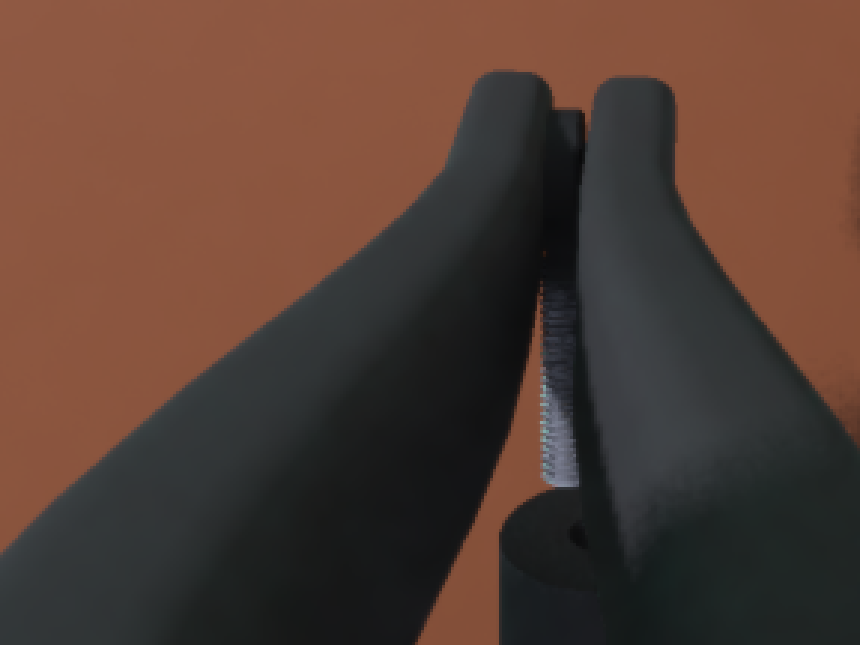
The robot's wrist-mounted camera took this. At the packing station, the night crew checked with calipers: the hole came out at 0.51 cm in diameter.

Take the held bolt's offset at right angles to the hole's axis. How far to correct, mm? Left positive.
-2.6 mm
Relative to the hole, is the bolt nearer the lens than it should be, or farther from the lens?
Nearer
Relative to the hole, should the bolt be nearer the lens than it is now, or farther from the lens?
Farther
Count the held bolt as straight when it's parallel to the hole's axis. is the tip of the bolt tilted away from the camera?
no
